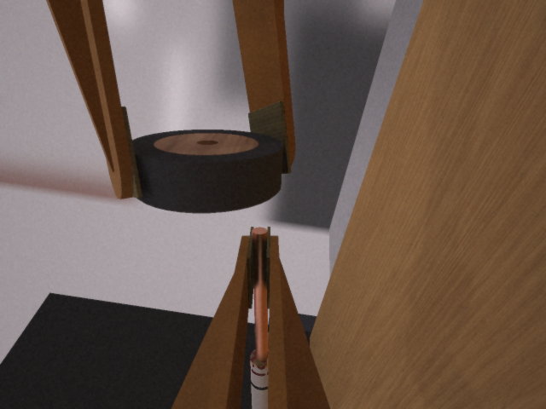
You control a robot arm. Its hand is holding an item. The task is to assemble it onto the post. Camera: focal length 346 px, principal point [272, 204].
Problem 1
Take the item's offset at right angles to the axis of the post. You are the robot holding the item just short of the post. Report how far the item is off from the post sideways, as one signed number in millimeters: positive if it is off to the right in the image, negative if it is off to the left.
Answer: -18 mm
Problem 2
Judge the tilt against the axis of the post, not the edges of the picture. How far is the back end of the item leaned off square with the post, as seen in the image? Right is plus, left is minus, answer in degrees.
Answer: 2°
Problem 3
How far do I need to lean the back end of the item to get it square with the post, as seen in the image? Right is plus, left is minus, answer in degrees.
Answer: -2°
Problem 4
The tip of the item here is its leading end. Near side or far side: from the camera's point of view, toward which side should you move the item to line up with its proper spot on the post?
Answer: Far side
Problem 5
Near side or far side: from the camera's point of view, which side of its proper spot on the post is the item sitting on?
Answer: Near side
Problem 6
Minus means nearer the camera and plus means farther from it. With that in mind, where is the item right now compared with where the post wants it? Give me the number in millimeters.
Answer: -8 mm
